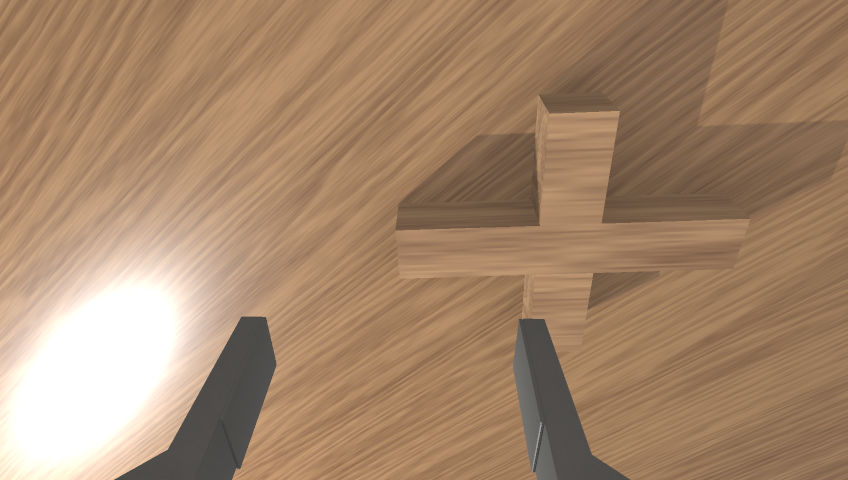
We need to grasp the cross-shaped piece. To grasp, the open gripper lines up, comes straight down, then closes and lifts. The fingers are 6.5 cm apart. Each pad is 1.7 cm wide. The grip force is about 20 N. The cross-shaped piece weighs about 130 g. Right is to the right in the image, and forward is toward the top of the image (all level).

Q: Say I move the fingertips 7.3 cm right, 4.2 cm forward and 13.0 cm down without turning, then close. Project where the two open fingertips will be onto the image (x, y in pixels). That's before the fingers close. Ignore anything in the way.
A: (503, 61) and (652, 61)

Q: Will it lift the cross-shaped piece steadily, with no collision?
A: No
